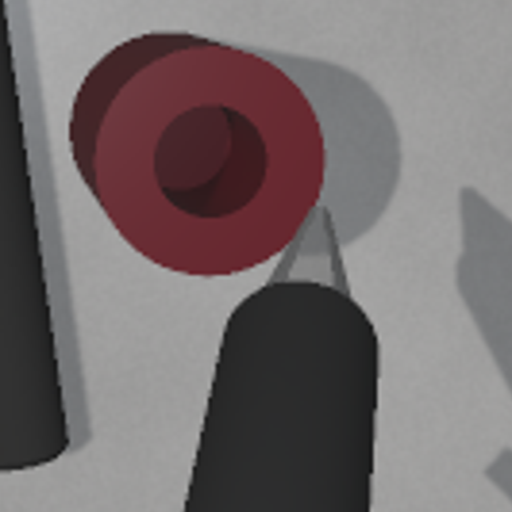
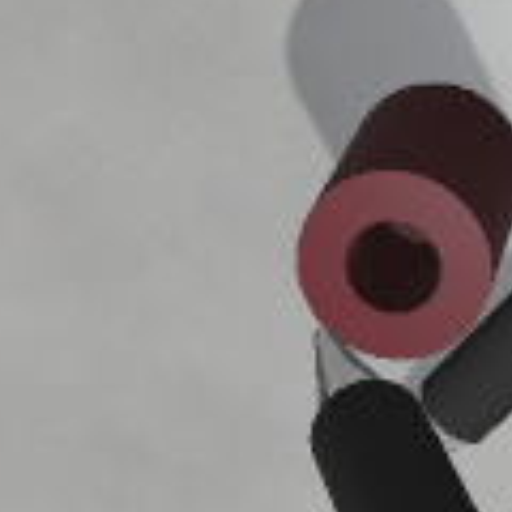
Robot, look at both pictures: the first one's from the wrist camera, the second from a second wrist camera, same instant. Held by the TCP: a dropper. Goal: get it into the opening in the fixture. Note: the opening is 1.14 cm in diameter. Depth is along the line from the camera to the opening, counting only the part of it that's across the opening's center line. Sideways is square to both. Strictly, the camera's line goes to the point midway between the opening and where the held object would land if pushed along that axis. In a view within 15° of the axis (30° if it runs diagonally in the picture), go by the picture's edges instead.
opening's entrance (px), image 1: (210, 161)
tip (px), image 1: (319, 215)
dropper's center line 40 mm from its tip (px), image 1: (283, 467)
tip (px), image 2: (322, 334)
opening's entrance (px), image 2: (393, 267)
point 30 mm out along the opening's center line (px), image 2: (344, 373)
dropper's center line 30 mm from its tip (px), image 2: (382, 462)
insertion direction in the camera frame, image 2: [0.17, -0.54, 0.82]
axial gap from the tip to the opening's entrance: 30.4 mm
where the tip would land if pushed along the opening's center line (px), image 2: (374, 230)
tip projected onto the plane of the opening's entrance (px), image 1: (257, 173)
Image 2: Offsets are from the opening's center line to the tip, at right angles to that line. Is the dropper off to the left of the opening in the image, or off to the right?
It's off to the left.
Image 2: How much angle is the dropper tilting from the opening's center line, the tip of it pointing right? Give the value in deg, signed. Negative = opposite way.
-20
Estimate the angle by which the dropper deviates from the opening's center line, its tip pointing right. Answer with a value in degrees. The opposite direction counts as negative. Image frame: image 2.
-20
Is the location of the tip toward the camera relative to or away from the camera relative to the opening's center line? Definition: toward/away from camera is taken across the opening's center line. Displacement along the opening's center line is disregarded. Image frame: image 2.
toward
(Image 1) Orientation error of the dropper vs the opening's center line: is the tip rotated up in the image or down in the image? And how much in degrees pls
up, 16°
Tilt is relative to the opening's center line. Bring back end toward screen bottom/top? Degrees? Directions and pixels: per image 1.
Toward screen top, 16°
